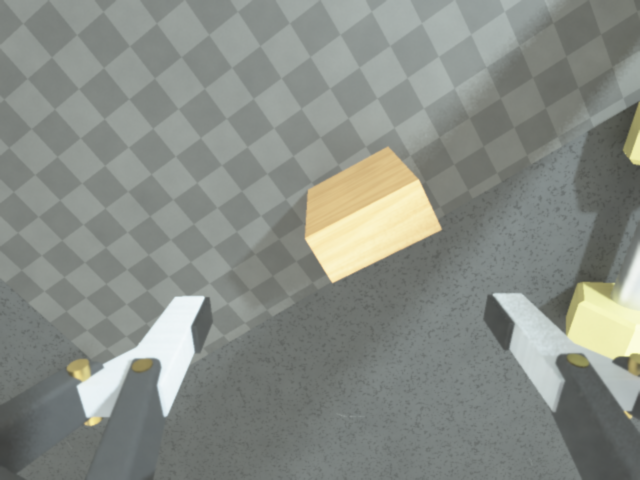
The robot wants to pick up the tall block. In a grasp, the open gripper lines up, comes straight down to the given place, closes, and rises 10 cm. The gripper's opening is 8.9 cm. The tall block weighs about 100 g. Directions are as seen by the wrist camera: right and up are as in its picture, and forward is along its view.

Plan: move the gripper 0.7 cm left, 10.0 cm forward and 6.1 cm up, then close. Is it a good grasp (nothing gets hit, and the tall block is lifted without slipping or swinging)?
No
